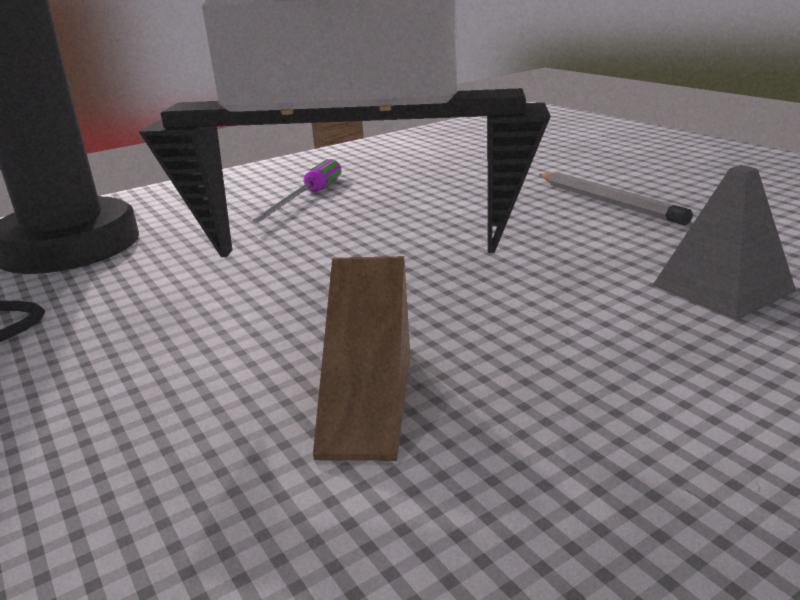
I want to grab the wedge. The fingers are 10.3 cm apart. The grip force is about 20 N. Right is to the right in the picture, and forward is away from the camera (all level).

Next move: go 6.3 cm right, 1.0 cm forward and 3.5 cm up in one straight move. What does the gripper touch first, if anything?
Nothing
